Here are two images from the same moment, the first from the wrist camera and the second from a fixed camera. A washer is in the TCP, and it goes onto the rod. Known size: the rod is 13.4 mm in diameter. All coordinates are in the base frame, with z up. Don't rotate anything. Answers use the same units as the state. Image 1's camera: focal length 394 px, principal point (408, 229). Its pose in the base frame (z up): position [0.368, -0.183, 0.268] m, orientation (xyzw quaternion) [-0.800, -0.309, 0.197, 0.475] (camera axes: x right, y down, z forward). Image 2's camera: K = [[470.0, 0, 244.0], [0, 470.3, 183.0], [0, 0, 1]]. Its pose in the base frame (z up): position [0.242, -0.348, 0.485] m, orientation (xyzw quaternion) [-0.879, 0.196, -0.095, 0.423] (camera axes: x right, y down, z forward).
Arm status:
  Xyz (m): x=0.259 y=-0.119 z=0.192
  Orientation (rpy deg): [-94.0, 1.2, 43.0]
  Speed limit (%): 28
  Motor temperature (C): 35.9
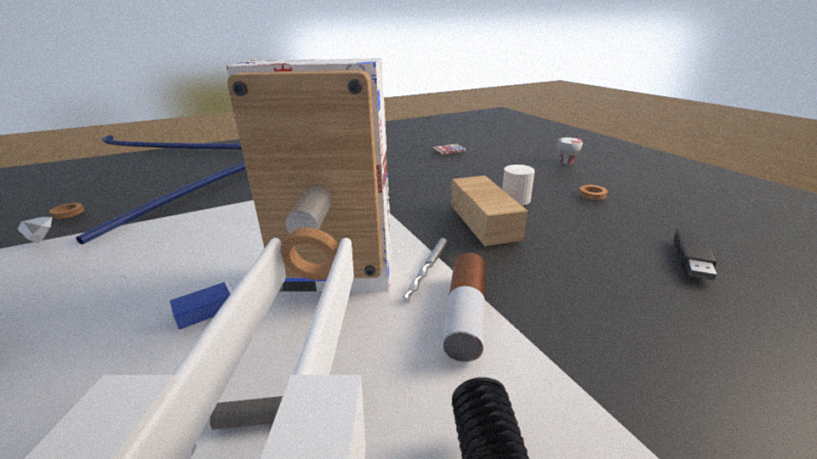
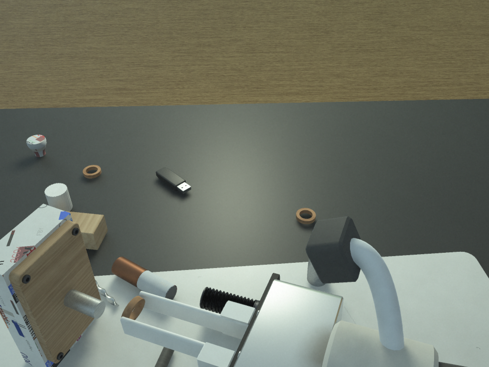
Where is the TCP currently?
x=0.259 y=-0.119 z=0.192
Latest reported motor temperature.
35.9 C
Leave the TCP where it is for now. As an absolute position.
x=0.259 y=-0.119 z=0.192
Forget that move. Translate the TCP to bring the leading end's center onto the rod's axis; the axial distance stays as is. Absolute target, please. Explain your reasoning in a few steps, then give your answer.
Now at x=0.259 y=-0.119 z=0.192
Move by x=-0.008 y=-0.007 z=-0.001
x: 0.259 - 0.008 = 0.251
y: -0.119 - 0.007 = -0.126
z: 0.192 - 0.001 = 0.191
So: x=0.251 y=-0.126 z=0.191
